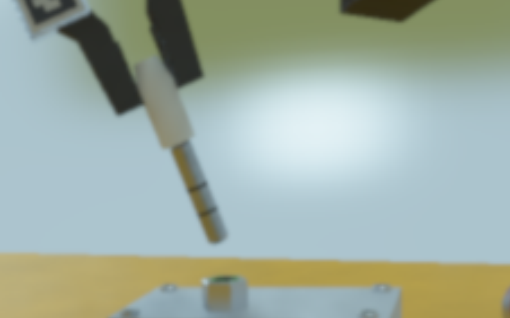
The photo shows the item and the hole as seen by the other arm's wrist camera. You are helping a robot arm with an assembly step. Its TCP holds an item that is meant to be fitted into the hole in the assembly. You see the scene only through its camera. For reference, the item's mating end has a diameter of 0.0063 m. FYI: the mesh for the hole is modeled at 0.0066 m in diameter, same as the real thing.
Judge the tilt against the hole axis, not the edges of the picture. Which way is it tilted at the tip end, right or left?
right
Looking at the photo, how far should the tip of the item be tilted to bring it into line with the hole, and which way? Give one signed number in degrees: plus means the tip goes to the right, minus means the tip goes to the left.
-19.4°
